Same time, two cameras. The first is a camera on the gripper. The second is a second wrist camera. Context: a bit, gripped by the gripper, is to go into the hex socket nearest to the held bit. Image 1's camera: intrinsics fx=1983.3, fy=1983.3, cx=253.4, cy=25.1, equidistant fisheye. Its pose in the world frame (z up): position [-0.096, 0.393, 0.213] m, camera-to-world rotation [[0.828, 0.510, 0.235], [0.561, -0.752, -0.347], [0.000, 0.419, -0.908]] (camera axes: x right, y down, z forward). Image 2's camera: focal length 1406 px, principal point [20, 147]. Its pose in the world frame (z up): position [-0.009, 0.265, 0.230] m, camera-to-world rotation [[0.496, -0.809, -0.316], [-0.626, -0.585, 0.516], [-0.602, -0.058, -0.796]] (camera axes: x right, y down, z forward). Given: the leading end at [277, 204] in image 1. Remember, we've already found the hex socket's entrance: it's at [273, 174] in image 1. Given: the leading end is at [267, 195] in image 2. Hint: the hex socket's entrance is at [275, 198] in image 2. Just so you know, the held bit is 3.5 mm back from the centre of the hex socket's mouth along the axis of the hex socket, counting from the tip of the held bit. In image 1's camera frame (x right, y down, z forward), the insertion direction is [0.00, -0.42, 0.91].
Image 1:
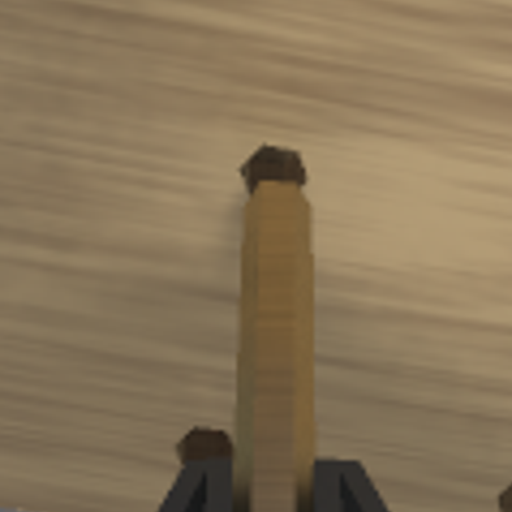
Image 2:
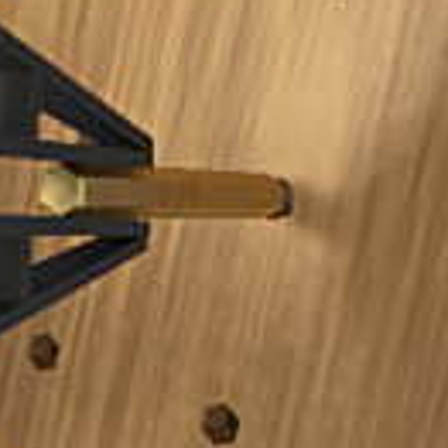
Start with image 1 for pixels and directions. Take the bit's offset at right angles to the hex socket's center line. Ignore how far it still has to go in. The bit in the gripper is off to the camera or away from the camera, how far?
Away from the camera, 0.7 mm.
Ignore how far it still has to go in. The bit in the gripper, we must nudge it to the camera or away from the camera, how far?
To the camera, 0.7 mm.
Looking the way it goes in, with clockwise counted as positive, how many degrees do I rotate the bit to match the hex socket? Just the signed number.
+12
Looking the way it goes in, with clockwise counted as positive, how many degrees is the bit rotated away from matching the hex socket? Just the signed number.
-12
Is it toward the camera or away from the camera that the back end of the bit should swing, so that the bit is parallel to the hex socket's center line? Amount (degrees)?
toward, 4°
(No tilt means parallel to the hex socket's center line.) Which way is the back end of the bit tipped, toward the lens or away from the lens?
Away from the lens
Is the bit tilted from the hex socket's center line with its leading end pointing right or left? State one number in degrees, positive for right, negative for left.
1
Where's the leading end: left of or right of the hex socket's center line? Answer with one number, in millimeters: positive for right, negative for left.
0.3
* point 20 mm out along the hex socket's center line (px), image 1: [276, 312]
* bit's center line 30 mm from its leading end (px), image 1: [274, 456]
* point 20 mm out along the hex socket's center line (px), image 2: [192, 193]
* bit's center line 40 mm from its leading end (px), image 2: [97, 191]
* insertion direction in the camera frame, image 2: [0.60, 0.06, 0.80]
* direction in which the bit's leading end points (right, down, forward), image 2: [0.55, 0.04, 0.83]
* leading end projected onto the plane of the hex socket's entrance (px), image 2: [280, 196]
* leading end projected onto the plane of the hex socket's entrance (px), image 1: [277, 182]
